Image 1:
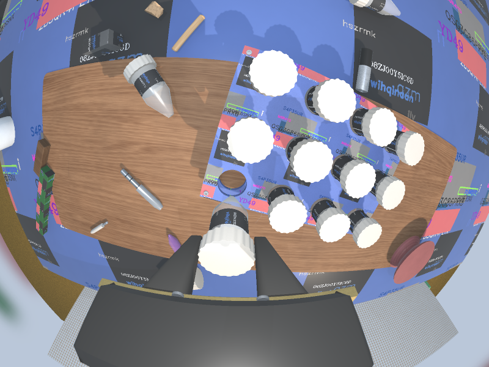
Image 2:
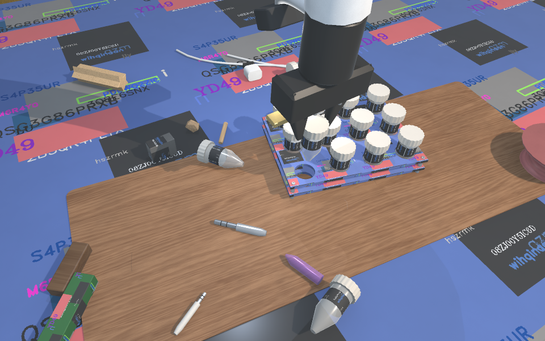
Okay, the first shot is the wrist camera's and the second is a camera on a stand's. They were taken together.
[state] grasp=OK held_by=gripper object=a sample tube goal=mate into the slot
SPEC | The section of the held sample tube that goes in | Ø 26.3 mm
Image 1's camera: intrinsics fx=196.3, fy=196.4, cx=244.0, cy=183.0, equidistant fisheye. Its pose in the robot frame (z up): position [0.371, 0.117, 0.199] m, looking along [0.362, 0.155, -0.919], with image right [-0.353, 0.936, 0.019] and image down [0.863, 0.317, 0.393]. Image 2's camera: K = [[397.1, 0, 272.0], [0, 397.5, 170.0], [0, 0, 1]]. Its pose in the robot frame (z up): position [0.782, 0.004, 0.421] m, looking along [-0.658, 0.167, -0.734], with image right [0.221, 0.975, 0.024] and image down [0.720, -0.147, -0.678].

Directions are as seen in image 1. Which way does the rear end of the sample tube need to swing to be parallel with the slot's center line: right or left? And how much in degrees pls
right, 0.2°

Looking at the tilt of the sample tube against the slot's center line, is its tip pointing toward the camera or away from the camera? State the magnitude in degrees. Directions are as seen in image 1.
toward, 4.6°

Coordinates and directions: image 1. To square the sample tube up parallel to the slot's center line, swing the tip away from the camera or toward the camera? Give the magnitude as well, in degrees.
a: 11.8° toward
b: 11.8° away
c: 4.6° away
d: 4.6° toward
c

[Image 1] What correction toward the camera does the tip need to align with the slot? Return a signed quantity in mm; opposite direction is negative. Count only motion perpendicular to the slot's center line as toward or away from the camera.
+3

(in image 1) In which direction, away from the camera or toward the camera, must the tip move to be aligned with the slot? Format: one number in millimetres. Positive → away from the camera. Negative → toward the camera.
-3
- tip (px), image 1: (231, 199)
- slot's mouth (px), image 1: (232, 183)
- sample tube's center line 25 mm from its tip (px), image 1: (229, 217)
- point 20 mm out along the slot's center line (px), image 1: (231, 193)
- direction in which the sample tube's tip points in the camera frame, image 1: [-0.01, -0.46, 0.89]
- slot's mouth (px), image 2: (304, 171)
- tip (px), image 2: (308, 159)
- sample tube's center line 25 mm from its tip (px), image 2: (310, 146)
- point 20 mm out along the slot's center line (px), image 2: (306, 161)
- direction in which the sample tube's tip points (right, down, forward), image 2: [-0.06, 0.62, 0.78]
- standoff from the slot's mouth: 25 mm
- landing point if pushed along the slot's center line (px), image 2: (306, 172)
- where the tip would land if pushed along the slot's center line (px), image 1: (232, 186)

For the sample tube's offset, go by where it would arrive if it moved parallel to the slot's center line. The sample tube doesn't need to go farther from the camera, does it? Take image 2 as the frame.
Yes, it does.
